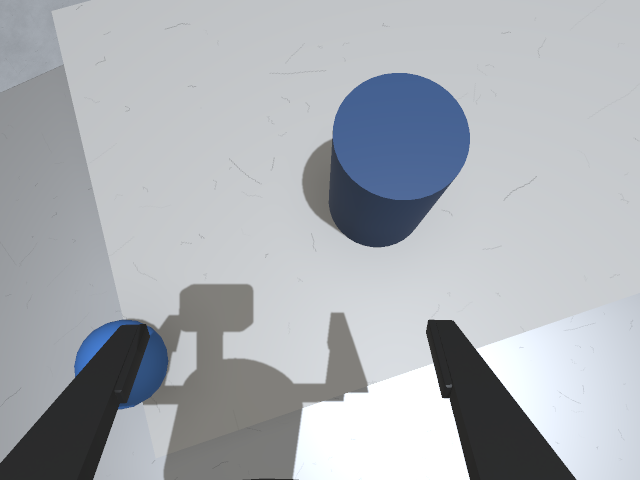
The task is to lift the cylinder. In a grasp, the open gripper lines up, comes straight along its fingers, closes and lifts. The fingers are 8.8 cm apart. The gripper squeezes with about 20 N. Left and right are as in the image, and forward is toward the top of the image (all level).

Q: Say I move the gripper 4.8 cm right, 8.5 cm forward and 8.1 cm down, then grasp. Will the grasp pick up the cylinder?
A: Yes.

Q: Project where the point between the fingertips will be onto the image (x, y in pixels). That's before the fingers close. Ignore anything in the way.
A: [393, 168]

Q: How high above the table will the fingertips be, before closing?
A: 7.9 cm

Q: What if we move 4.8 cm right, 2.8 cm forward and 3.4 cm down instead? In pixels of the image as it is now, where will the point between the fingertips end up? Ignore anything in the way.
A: [415, 258]

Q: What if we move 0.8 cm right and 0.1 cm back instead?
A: [314, 331]

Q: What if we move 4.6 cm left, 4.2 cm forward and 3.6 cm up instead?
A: [104, 158]
